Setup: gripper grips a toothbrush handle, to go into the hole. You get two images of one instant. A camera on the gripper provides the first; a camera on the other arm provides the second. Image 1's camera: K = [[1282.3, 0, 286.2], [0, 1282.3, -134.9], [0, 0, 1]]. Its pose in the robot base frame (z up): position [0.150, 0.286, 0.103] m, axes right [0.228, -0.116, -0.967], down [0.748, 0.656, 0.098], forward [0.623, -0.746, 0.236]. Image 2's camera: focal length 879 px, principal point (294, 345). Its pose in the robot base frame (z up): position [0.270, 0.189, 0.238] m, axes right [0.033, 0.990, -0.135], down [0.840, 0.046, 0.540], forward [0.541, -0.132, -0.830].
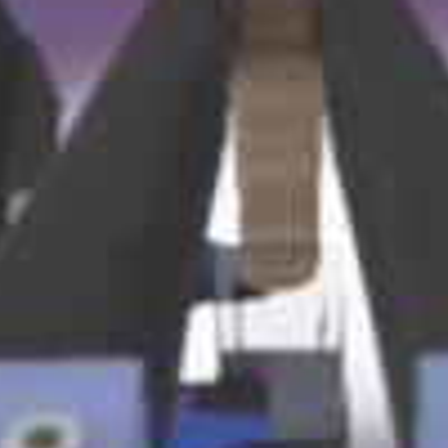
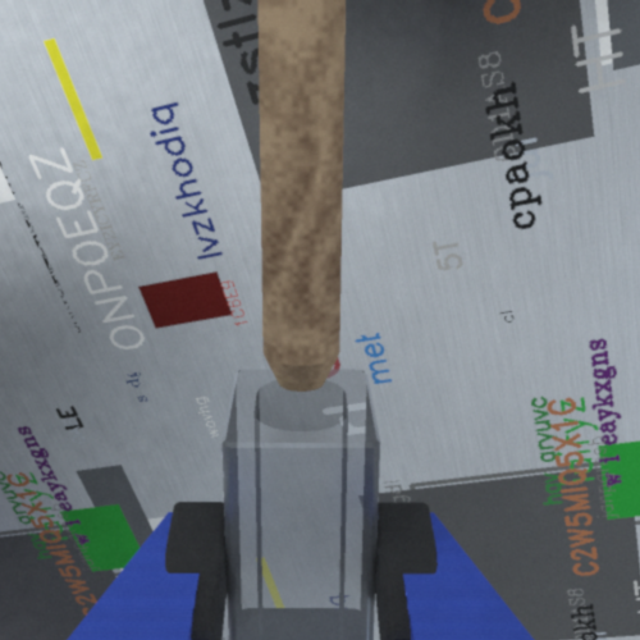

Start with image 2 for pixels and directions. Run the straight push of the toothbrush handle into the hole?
Yes. It's lined up and straight, so guide it straight in.
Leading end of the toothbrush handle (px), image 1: (279, 279)
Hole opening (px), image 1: (279, 289)
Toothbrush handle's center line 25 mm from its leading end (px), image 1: (278, 187)
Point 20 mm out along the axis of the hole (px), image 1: (279, 218)
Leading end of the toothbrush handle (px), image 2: (301, 377)
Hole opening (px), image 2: (301, 402)
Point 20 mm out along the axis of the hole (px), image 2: (301, 227)
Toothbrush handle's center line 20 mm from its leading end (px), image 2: (301, 198)
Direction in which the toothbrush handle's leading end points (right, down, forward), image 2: [0.00, 0.94, 0.34]
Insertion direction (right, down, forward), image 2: [0.00, 0.94, 0.34]
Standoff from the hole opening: 3.0 mm
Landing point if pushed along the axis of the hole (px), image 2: (301, 402)
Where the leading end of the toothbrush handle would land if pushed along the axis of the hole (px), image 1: (279, 289)
